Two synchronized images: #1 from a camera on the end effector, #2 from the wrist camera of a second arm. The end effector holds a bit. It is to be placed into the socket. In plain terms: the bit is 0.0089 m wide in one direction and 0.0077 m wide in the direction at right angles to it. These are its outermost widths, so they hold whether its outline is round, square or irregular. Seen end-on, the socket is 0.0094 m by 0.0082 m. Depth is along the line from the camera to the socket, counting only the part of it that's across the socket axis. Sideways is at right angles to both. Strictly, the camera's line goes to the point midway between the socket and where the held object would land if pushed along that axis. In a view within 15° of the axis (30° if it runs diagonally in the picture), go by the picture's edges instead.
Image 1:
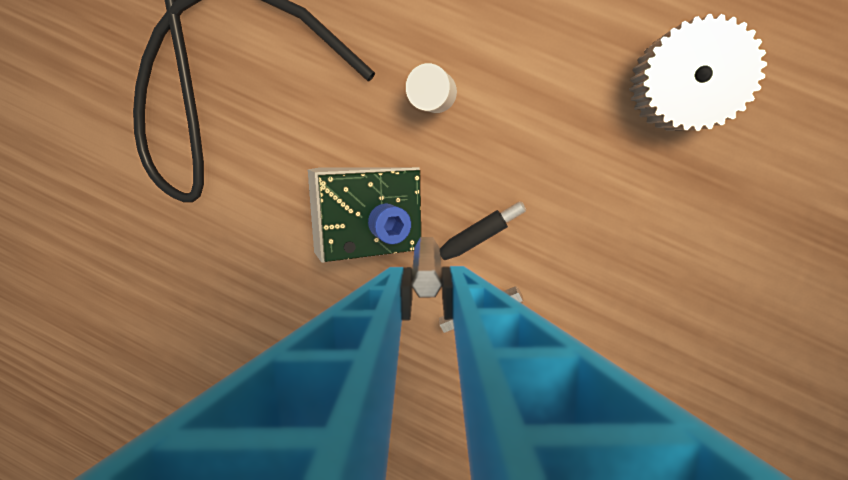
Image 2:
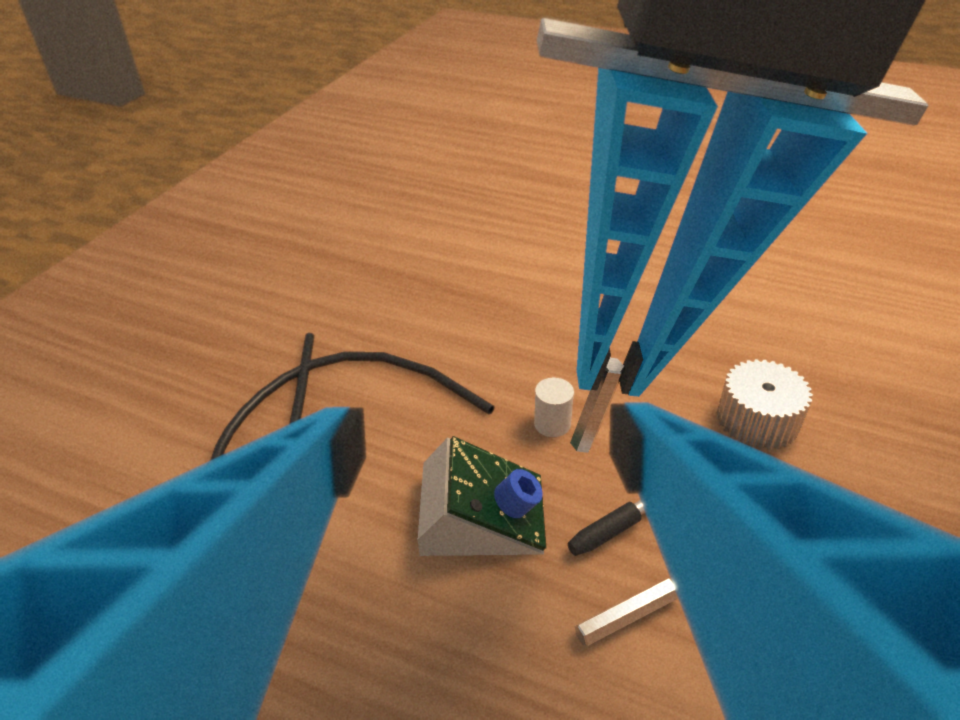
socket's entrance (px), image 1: (393, 225)
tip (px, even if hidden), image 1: (426, 246)
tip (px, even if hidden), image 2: (580, 445)
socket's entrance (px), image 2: (527, 485)
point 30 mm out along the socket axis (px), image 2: (573, 444)
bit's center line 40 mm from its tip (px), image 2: (612, 367)
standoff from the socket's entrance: 33 mm
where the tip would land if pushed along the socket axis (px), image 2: (529, 490)
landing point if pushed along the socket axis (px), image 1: (396, 230)
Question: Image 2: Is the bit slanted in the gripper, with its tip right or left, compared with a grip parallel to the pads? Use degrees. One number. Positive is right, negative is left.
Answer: 0
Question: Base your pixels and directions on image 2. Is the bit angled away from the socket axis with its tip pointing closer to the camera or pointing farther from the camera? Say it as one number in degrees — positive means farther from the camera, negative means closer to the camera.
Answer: 15
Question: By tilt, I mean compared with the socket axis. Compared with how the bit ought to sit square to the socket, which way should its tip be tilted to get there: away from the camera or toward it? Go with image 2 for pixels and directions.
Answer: Toward it
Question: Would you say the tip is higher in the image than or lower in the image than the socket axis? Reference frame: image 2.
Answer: lower
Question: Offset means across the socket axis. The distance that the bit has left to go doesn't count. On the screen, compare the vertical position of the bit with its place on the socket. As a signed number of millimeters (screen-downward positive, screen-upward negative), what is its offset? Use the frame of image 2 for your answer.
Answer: +2 mm
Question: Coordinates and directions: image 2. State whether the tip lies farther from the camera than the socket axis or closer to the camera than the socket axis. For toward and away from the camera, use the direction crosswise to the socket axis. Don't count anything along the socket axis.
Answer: closer
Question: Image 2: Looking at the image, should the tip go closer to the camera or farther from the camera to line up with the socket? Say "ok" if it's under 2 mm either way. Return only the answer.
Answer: ok
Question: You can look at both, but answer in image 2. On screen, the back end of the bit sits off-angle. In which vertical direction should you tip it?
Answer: Down
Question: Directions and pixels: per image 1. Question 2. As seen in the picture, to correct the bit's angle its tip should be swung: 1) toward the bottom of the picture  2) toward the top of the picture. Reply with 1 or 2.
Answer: 1
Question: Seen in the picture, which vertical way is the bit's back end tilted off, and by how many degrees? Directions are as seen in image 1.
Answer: Down, 12°
